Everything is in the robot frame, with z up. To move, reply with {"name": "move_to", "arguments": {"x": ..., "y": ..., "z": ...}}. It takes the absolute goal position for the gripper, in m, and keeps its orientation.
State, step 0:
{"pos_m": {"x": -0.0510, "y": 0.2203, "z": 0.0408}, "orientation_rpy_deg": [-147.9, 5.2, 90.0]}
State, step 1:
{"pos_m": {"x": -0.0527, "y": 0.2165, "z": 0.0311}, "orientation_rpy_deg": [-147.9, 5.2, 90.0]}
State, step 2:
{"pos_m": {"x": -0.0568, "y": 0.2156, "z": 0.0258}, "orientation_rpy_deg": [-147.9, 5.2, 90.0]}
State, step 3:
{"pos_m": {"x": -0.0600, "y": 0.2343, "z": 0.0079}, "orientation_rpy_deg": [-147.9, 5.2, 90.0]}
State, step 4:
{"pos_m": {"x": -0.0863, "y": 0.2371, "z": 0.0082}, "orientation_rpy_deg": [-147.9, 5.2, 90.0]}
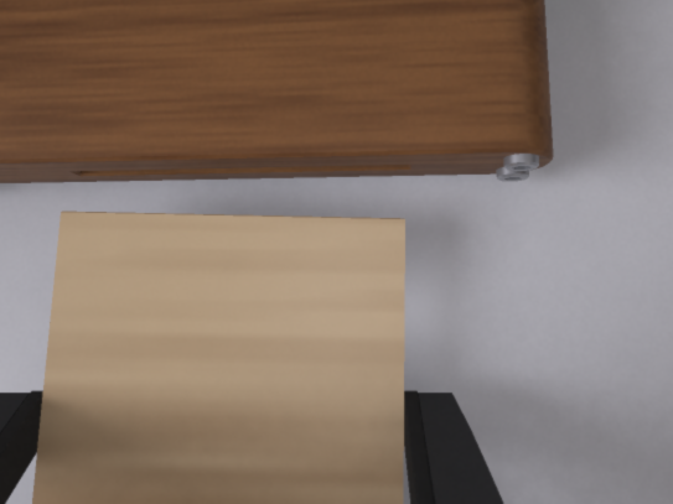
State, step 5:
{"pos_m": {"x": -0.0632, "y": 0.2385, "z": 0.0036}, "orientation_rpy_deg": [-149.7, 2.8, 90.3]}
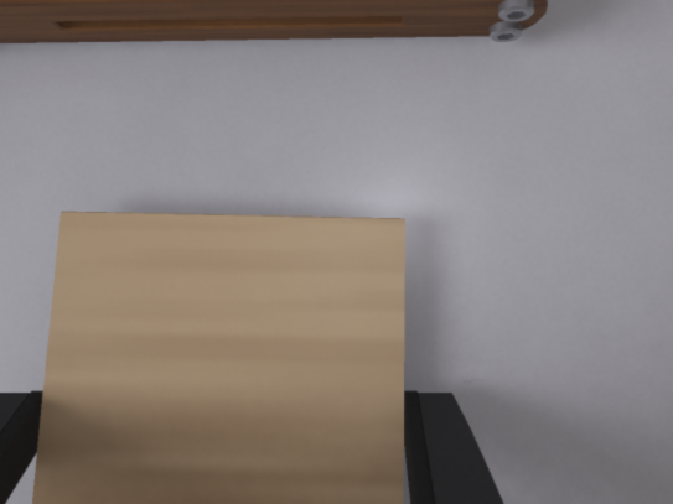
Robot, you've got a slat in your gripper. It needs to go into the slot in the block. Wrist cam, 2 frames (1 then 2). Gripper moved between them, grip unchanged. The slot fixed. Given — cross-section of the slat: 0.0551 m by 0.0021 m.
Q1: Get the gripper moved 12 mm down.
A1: {"name": "move_to", "arguments": {"x": -0.0632, "y": 0.2385, "z": -0.0084}}
